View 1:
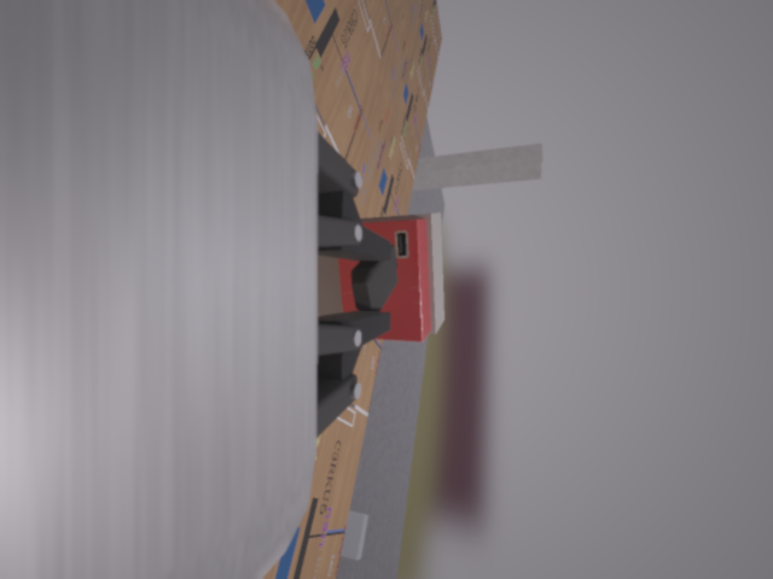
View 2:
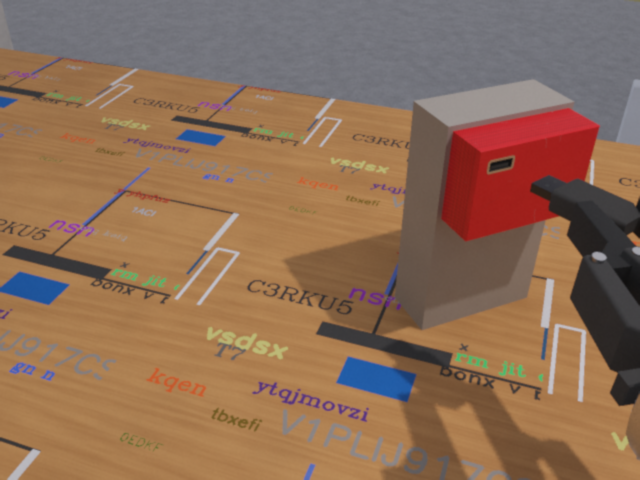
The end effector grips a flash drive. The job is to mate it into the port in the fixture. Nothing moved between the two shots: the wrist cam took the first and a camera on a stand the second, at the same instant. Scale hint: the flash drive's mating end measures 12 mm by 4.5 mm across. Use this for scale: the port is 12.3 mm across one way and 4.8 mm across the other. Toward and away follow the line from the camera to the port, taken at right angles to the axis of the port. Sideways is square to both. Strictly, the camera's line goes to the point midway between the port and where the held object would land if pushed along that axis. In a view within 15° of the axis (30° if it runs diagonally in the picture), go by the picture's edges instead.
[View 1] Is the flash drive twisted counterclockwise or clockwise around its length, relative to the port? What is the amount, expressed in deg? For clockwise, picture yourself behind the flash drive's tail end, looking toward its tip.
0 deg

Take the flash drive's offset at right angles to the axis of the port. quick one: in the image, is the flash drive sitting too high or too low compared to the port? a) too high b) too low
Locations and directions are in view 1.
b

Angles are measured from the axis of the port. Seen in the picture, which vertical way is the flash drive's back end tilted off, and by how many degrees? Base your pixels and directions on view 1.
Down, 13°

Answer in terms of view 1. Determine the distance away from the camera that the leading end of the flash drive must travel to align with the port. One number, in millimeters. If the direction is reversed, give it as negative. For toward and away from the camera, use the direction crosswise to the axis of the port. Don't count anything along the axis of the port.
0.4
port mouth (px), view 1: (401,244)
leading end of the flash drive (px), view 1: (392,256)
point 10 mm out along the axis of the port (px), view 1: (396,246)
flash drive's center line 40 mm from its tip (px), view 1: (364,292)
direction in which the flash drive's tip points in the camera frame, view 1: [0.28, -0.43, 0.86]
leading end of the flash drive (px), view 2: (539,183)
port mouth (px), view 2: (500,164)
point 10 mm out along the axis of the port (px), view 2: (514,174)
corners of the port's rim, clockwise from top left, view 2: (490,162), (513,157), (511,166), (488,172)
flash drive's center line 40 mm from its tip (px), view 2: (623,222)
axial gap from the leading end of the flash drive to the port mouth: 21.9 mm
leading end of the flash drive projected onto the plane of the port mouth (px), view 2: (507,160)
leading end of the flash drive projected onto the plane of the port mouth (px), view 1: (404,251)

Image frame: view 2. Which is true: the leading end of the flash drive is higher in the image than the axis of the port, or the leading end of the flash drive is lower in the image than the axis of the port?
higher

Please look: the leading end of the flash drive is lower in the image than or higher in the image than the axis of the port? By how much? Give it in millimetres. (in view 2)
higher, 3.3 mm

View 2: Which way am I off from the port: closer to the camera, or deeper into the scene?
Deeper into the scene.

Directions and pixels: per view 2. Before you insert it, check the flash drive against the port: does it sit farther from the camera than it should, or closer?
Farther
